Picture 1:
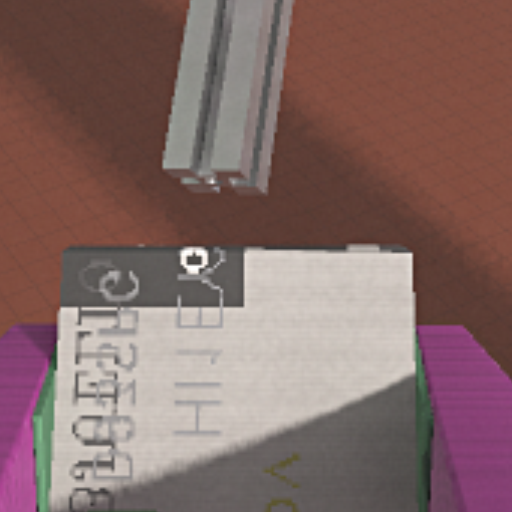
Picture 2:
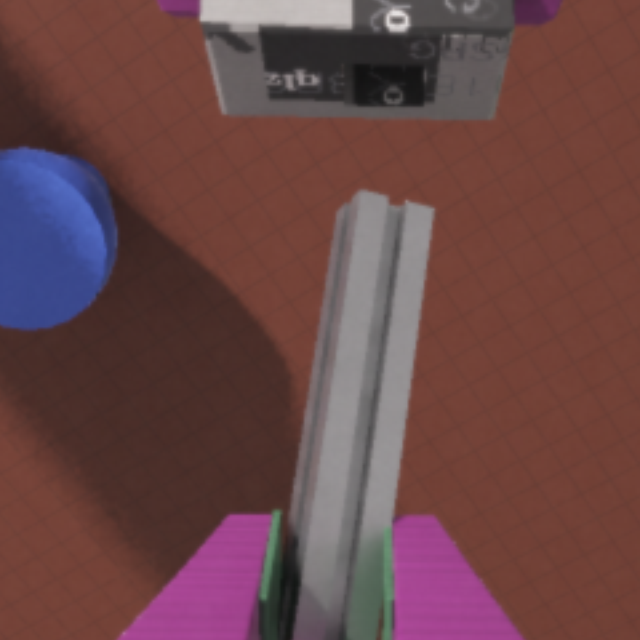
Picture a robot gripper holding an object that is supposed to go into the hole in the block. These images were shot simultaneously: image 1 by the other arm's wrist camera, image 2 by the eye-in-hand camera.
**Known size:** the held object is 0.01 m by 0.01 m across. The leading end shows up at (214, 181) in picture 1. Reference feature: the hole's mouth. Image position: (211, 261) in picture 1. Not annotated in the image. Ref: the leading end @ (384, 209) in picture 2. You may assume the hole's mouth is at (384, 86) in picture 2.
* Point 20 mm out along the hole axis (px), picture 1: (215, 89)
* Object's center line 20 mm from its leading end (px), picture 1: (237, 33)
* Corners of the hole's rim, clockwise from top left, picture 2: (342, 64), (428, 65), (423, 107), (343, 105)
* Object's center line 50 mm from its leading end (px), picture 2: (327, 601)
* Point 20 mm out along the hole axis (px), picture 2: (382, 235)
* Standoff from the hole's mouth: 11.5 mm
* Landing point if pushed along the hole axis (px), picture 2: (385, 130)
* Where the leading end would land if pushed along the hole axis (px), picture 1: (213, 275)
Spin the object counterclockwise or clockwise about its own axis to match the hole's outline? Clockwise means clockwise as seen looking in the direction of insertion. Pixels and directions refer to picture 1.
Counterclockwise
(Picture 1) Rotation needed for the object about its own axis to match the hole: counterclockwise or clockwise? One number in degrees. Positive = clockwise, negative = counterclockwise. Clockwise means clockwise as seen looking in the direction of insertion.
-19.3
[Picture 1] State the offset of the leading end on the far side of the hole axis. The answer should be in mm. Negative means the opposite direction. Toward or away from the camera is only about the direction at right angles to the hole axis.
11.9
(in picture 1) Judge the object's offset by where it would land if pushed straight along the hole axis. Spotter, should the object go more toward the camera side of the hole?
Yes
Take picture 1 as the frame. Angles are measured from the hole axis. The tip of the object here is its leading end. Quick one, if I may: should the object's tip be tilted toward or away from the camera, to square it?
Away
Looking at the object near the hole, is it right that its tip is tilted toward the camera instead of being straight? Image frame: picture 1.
Yes
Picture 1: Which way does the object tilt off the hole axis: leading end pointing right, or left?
Left
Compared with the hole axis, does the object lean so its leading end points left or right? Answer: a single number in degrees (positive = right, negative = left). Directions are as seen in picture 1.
-7.4
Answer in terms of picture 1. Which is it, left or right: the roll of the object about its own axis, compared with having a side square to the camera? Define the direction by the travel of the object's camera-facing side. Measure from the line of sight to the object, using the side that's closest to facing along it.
Left
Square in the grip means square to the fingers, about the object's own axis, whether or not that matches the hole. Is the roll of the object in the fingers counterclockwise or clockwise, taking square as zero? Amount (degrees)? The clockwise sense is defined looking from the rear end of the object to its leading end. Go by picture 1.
Clockwise, 19.0°
